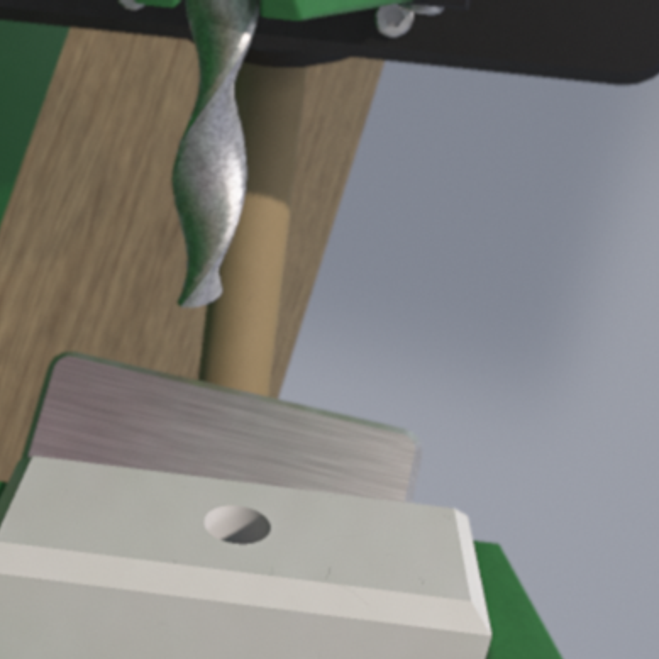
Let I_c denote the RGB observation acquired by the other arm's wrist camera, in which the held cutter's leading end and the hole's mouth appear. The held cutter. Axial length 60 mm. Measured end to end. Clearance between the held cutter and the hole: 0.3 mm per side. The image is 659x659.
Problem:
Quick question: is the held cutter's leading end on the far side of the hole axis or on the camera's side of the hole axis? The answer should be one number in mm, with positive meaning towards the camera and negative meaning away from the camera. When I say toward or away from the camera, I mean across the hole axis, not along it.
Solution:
1.1
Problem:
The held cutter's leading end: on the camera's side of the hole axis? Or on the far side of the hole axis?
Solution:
camera's side
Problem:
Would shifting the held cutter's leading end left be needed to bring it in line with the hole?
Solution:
no
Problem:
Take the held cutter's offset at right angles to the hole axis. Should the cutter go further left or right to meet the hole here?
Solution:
right
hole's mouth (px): (237, 524)
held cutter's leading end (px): (200, 296)
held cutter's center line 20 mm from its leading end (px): (219, 38)
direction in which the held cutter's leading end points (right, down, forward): [-0.08, 0.85, 0.52]
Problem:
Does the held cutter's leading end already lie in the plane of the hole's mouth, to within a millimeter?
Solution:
no
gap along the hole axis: 22.8 mm
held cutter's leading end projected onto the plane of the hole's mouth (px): (179, 525)
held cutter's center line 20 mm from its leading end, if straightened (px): (223, 38)
